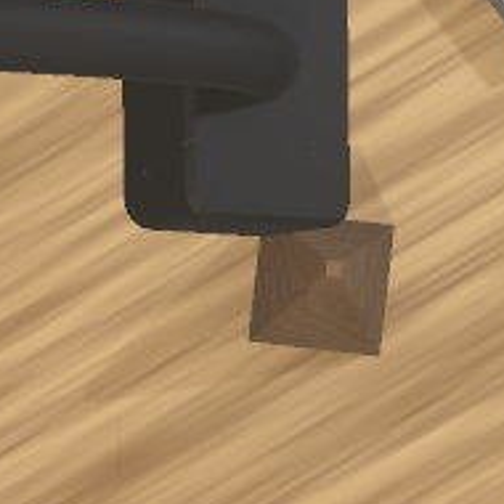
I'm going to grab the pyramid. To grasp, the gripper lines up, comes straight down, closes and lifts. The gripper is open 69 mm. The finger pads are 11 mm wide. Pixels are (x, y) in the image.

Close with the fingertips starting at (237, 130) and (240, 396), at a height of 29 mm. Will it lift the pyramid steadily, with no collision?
No
